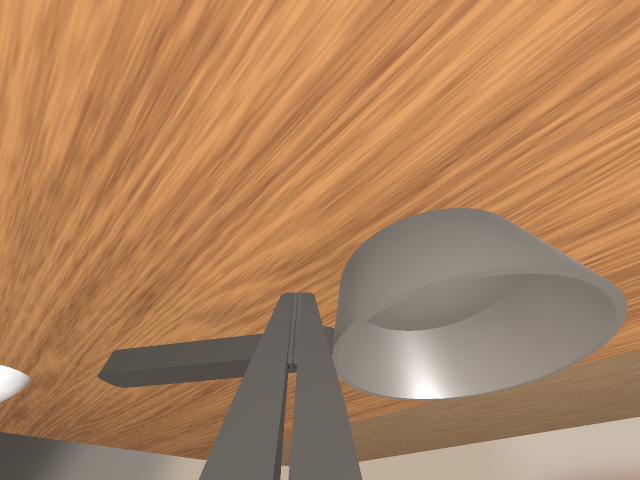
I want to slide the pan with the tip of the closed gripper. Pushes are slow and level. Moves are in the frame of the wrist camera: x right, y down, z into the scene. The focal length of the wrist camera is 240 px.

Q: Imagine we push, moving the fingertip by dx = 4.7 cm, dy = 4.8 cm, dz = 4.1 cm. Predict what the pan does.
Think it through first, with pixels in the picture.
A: The push goes from (298, 295) to (372, 352).
In the picture, it goes mostly right.
The center of mass is at (417, 308). Projected to the push's height, it's at (421, 318).
The push's line passes below the center of mass.
Pushing right, below the center of mass, turns it counterclockwise.
Answer: It slides, and turns counterclockwise by about 40° (seen from above).

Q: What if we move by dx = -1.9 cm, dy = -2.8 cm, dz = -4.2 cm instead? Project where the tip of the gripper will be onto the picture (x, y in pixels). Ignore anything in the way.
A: (229, 243)

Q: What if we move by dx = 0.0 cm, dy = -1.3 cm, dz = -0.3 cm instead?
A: (297, 270)

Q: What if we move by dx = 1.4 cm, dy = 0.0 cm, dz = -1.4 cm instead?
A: (325, 302)

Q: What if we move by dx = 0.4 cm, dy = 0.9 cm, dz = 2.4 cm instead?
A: (308, 300)
